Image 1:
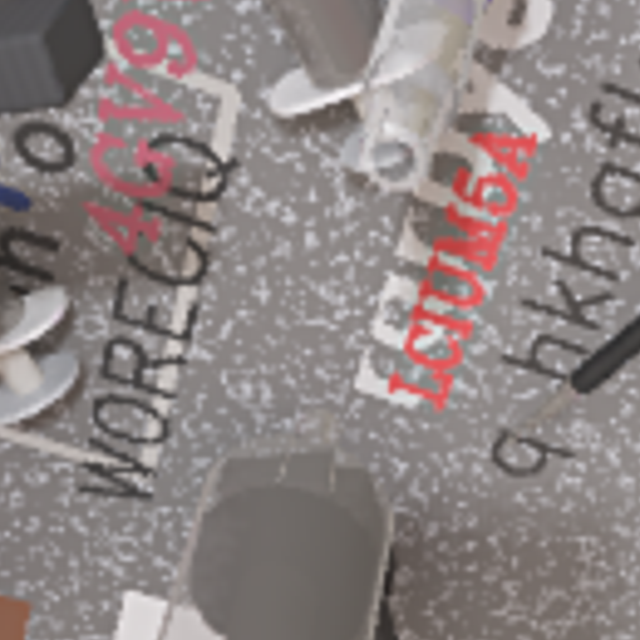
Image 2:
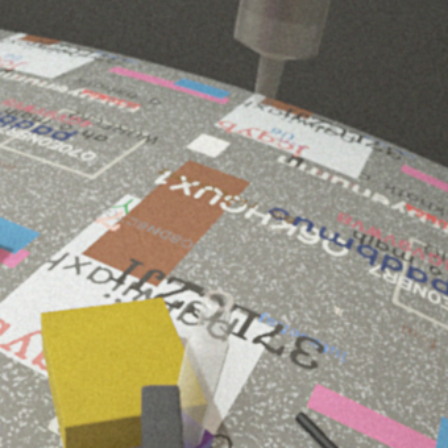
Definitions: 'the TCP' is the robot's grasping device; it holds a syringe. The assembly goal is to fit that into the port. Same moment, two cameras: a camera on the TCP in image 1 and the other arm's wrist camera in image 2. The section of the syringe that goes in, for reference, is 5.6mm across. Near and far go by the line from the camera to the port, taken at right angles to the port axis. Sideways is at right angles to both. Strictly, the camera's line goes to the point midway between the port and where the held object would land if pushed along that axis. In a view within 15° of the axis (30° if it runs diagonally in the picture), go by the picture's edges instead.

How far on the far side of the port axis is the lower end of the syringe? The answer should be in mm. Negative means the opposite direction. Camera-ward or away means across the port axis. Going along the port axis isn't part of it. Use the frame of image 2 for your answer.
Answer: 0.4
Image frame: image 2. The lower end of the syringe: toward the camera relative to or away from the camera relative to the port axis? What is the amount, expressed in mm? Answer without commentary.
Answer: 0.4 mm away
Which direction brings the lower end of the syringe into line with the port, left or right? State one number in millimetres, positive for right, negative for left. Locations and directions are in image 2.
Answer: 0.6
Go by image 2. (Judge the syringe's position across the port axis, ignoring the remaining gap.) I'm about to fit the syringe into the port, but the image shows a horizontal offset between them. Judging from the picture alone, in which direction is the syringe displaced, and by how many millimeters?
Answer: Left, 0.6 mm.
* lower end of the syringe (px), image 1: (320, 426)
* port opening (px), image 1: (393, 160)
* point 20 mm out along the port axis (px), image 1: (372, 234)
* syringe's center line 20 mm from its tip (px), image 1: (292, 539)
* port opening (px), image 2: (219, 299)
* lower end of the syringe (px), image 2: (263, 103)
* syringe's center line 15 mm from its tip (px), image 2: (275, 44)
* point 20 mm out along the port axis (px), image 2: (232, 247)
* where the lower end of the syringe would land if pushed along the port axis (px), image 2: (217, 298)
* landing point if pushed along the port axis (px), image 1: (396, 156)
